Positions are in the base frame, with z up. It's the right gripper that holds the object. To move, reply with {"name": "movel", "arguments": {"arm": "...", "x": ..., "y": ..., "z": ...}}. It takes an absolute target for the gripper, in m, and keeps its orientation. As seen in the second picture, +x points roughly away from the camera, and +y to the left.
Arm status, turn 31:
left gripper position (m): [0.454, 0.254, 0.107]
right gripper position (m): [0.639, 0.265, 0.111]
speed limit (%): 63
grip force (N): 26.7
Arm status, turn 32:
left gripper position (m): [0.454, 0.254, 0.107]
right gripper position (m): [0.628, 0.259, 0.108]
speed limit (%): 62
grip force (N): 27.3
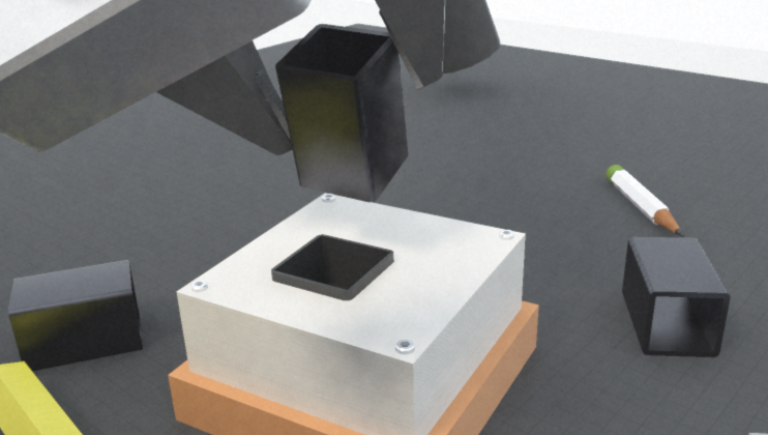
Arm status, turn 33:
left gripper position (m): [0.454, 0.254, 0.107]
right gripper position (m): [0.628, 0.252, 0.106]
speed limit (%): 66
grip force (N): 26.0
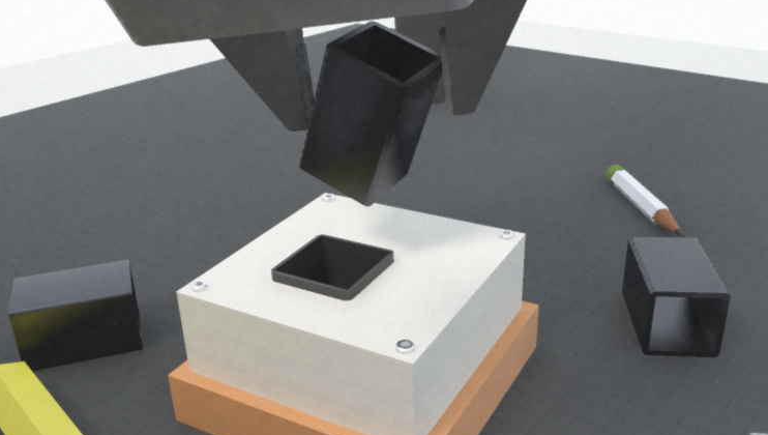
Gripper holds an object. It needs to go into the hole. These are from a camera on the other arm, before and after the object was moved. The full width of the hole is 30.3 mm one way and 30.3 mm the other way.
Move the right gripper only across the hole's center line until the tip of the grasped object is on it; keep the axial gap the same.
{"name": "movel", "arguments": {"arm": "right", "x": 0.615, "y": 0.260, "z": 0.106}}
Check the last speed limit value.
66%
